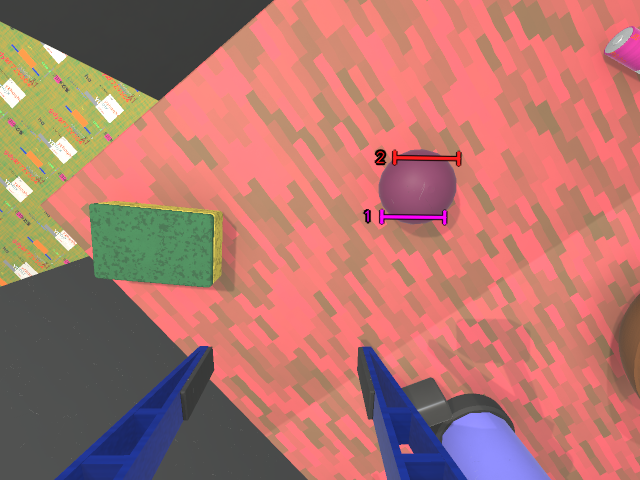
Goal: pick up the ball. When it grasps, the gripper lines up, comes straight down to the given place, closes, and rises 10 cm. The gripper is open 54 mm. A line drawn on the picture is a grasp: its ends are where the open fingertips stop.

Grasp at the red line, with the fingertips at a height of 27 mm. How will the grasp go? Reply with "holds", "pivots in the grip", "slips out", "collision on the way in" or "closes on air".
collision on the way in
